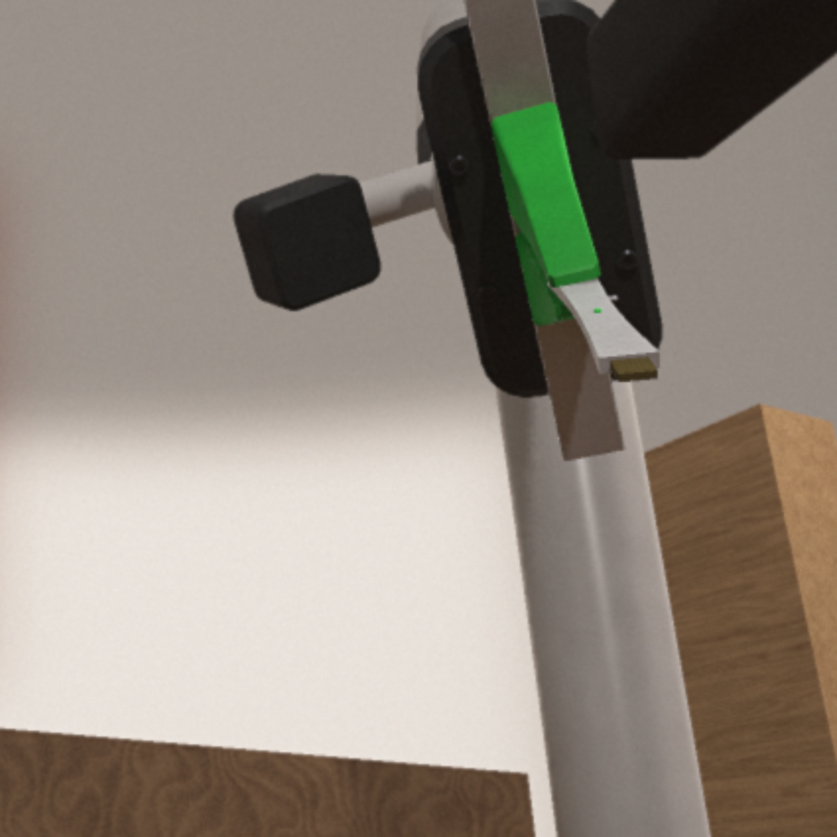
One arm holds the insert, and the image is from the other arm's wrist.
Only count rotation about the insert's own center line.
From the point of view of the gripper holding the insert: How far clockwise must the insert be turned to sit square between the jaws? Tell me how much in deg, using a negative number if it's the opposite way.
8

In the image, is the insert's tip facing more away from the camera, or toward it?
toward
